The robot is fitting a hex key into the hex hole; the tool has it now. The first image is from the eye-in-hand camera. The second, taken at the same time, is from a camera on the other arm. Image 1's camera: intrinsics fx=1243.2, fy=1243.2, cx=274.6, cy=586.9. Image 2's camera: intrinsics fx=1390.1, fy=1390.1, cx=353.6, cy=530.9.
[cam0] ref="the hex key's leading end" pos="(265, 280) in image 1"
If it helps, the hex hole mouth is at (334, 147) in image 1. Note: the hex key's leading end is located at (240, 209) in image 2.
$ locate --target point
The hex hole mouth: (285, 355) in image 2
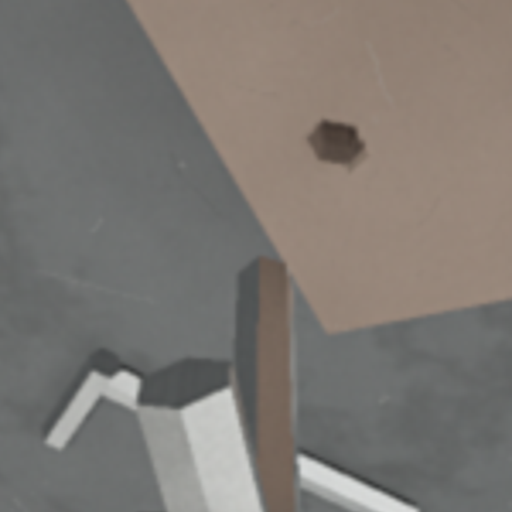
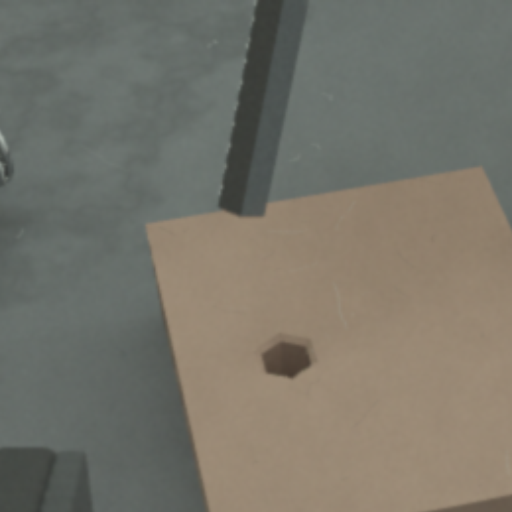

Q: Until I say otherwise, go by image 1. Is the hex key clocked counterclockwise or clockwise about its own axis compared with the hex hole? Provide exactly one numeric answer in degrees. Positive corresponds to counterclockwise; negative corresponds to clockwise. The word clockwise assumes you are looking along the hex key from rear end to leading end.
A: -13

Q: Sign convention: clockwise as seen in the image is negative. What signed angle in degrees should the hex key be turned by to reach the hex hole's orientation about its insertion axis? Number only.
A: 13

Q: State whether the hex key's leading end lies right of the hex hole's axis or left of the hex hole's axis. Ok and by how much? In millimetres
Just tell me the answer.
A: left, 5 mm

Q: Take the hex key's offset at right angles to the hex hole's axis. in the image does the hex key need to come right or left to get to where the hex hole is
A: right

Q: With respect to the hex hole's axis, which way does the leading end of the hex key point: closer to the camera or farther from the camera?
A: farther

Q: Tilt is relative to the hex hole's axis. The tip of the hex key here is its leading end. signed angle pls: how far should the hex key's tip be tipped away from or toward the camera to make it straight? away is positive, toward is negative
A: -24°
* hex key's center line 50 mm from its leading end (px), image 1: (264, 482)
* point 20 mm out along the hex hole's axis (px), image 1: (311, 245)
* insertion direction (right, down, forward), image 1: [0.18, -0.85, 0.49]
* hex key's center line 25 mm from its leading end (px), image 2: (275, 33)
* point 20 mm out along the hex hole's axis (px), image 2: (277, 259)
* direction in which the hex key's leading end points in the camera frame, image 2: [-0.23, 0.82, 0.52]
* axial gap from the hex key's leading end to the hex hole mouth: 28 mm
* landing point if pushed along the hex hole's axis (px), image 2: (256, 349)
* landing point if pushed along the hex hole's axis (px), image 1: (300, 140)
